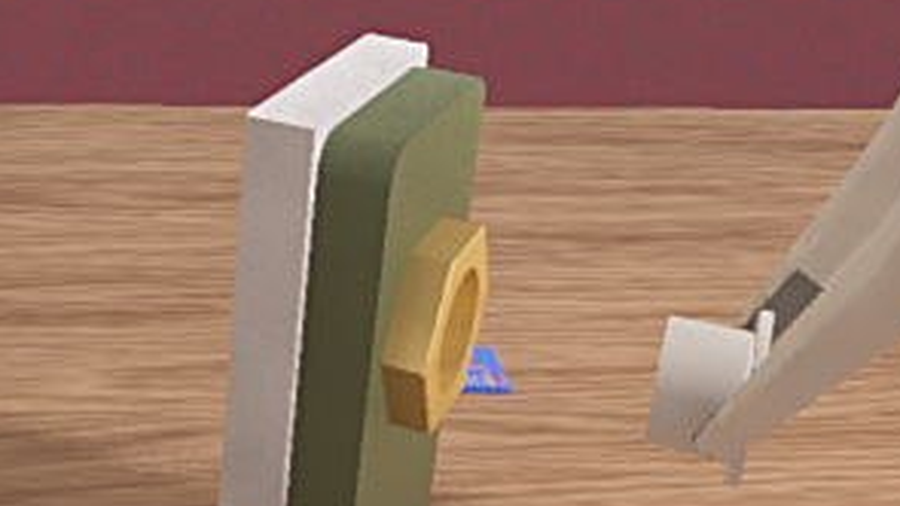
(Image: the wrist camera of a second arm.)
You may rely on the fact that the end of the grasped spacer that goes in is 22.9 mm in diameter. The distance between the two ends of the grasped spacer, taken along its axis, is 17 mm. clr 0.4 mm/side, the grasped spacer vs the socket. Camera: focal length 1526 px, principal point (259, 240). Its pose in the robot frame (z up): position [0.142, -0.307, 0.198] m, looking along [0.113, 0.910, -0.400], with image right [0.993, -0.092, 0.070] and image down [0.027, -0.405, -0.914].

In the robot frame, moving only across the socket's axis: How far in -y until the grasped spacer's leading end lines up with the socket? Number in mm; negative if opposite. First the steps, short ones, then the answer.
Move down in the image ≈ 0.1 mm, along [-0.22, -0.39, -0.89]
Move away from the camera ≈ -0.2 mm, along [0.44, 0.78, -0.45]
y: 0.1 × -0.39 + -0.2 × 0.78 = -0.2 mm
So: +0.2
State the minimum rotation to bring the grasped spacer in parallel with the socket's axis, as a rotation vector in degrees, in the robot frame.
[0, 0, -5]
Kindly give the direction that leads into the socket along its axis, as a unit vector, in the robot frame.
[-0.87, 0.49, 0.00]
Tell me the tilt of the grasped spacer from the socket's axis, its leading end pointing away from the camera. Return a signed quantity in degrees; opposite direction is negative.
-4
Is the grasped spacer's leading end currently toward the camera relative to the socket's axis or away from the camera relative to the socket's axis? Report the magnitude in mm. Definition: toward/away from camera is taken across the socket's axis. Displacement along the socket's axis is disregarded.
Unclear from this view: probably between 6.0 mm toward and 6.0 mm away. I'd look again from closer, or from another side.
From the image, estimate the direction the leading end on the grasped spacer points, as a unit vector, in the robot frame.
[-0.91, 0.42, 0.00]
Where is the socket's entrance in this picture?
(458, 330)
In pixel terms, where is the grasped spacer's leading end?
(656, 379)
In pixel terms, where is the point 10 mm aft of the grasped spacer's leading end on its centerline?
(715, 392)
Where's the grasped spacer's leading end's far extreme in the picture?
(657, 379)
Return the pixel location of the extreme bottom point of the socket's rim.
(443, 393)
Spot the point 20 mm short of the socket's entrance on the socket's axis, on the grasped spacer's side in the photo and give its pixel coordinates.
(565, 357)
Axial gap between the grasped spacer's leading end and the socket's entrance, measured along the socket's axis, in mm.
36.2 mm
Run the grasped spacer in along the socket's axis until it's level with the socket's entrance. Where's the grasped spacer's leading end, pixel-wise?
(459, 329)
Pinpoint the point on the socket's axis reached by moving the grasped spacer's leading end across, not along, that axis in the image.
(656, 380)
